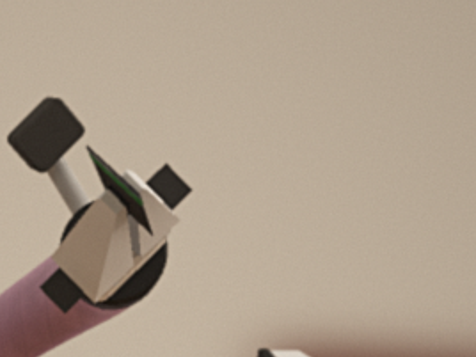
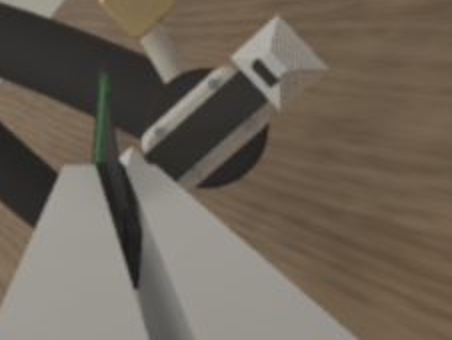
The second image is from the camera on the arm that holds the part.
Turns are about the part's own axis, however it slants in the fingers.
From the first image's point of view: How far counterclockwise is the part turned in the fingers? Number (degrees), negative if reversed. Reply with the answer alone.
0.0

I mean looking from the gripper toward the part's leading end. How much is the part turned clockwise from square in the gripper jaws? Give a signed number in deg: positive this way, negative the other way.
0.0
